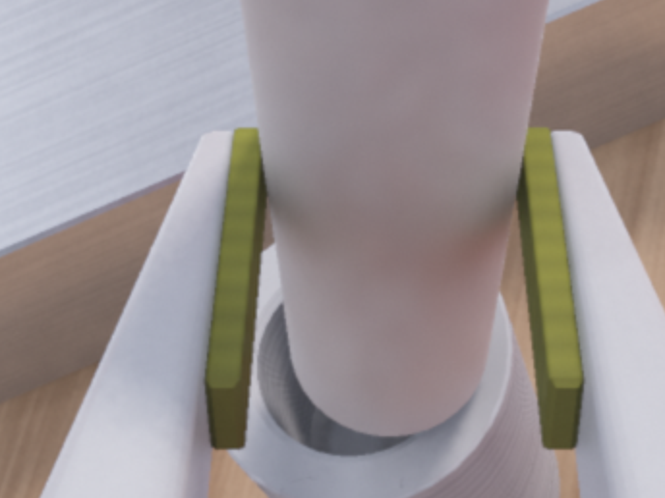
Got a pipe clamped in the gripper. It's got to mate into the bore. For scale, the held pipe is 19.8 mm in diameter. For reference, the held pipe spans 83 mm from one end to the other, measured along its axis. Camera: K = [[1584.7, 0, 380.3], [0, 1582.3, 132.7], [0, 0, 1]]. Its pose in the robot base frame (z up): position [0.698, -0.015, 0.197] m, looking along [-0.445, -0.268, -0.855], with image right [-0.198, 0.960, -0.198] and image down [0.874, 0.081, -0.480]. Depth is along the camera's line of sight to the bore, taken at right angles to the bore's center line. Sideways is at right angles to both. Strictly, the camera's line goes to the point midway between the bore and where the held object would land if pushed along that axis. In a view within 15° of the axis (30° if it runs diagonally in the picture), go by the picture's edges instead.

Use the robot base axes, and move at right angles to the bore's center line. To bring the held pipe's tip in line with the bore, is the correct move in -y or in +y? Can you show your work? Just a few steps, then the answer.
Move right ≈ -3.7 mm, along [-0.63, 0.78, 0.00]
Move away from the camera ≈ 2.3 mm, along [-0.78, -0.63, 0.00]
y: -3.7 × 0.78 + 2.3 × -0.63 = -4.3 mm
Final answer: -y

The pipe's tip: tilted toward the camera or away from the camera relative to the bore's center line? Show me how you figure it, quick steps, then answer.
Tip at (389, 339)
50 mm back along its center line: (392, 91)
If it were straight, that would be at (256, 86)
The difference has a component of 62.3 px toward the camera
At about 11.57 px/mm, that's 62.3 / 11.57 = 5.4 mm
Its top leans asin(5.4 / 50) = 6° that way, so its tip points away from the camera
Final answer: away

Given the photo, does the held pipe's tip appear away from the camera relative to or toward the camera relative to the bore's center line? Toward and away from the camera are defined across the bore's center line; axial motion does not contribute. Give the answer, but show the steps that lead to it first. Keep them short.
Tip at (389, 339), bore at (354, 353)
Gap along the axis ≈ 3.6 mm
Pushed straight in, it lands at (396, 353)
Its miss has a component of 20.4 px toward the camera
Scale that way ≈ 9.01 px/mm
Offset = 20.4 / 9.01 = 2.3 mm
Final answer: toward

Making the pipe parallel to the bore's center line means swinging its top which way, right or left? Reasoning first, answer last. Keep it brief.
Tip at (389, 339)
50 mm back along its center line: (392, 91)
If it were straight, that would be at (256, 86)
The difference has a component of 115.4 px right
At about 13.83 px/mm, that's 115.4 / 13.83 = 8.3 mm
Its top leans asin(8.3 / 50) = 10° that way, so its tip points left
Final answer: left

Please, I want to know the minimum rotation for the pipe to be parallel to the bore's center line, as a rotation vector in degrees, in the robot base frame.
[11, 1, 0]

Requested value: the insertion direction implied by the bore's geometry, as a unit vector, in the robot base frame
[0.00, 0.00, -1.00]

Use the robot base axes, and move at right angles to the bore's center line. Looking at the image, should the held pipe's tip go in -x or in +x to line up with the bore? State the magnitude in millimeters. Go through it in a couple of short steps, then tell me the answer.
Move right ≈ -3.7 mm, along [-0.63, 0.78, 0.00]
Move away from the camera ≈ 2.3 mm, along [-0.78, -0.63, 0.00]
x: -3.7 × -0.63 + 2.3 × -0.78 = 0.5 mm
Final answer: 0.5 mm +x
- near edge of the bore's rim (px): (401, 439)
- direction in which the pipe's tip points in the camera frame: [0.00, 0.47, 0.88]
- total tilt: 11°
